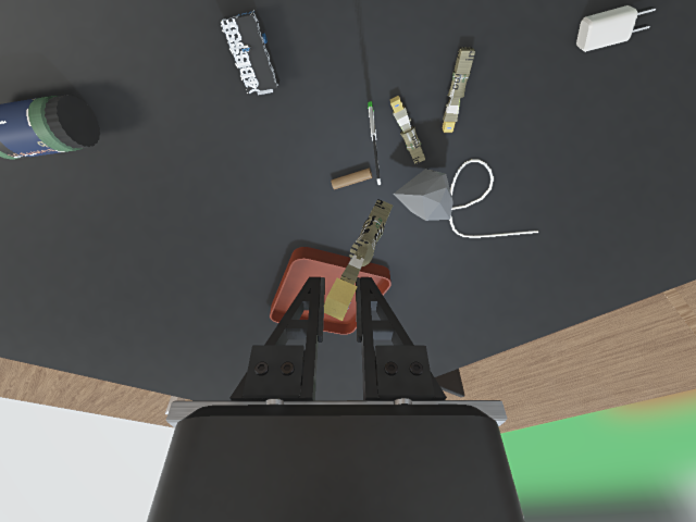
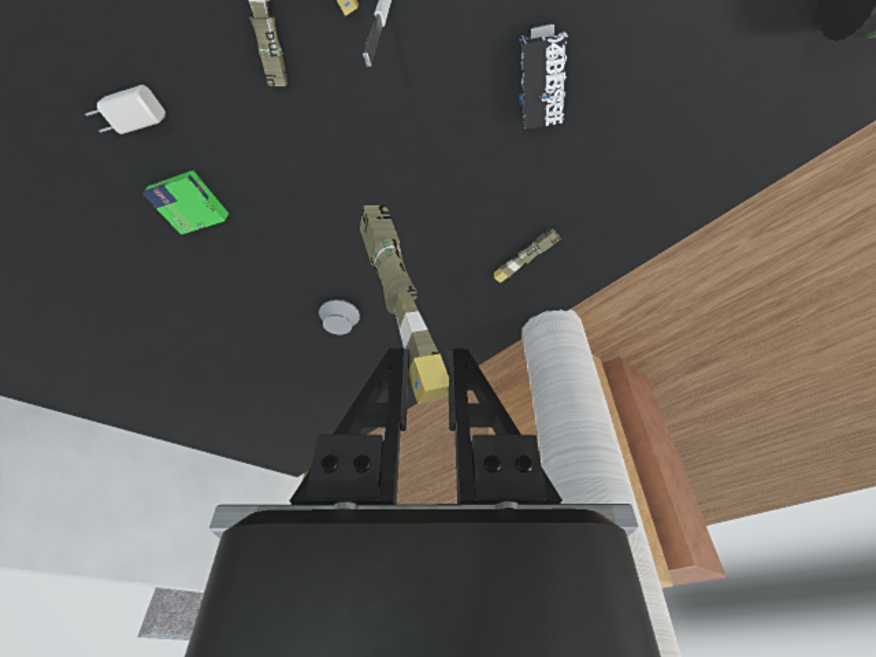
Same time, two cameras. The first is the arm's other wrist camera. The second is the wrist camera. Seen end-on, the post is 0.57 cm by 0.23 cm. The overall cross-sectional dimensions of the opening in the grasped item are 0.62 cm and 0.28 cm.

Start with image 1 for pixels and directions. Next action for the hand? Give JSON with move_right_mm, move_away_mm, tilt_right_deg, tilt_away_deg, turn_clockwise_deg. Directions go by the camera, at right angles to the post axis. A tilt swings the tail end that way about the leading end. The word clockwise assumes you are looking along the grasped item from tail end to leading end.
{"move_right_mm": 0.3, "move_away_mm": 33.6, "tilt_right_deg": 16, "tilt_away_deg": 14, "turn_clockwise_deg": -27}
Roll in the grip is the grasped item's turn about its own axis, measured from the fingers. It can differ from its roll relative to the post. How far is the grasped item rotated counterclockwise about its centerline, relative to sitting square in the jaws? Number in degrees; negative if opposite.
-14.7
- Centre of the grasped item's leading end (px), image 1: (381, 210)
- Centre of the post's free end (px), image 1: (379, 181)
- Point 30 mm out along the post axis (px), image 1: (381, 207)
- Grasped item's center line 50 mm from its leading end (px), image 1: (355, 265)
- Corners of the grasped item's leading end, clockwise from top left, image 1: (377, 198), (393, 204), (385, 222), (370, 216)
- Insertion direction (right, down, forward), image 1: [-0.01, -0.75, 0.67]
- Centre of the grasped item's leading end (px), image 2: (372, 217)
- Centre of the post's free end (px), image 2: (366, 60)
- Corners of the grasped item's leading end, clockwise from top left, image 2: (363, 205), (386, 204), (381, 228), (359, 229)
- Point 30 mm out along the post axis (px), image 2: (359, 86)
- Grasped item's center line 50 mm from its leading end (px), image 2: (409, 321)
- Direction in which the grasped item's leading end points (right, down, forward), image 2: [-0.32, -0.82, 0.48]
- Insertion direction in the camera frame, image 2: [-0.01, -0.74, 0.67]
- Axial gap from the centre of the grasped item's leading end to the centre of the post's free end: 71 mm
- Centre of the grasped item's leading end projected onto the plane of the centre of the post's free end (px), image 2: (386, 134)
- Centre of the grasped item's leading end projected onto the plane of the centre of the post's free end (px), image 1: (374, 142)
